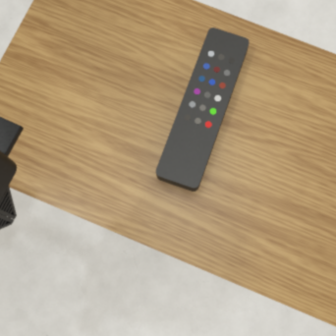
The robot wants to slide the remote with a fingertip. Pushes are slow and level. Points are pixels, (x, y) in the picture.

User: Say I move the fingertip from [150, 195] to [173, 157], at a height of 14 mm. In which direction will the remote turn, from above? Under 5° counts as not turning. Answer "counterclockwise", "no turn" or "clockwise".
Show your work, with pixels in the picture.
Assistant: In the picture, it goes mostly up.
The center of mass is at [203, 108].
The push's line passes through the center of mass.
Pushing up, through the center of mass, slides it with almost no turn.
Answer: no turn
